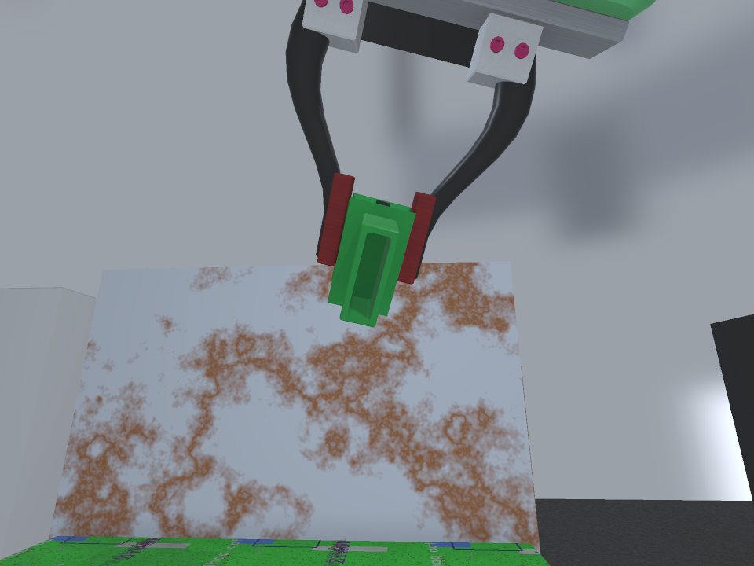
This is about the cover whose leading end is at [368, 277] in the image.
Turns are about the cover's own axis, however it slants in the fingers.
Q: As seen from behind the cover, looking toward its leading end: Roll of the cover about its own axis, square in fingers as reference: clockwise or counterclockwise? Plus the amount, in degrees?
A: 1° counterclockwise
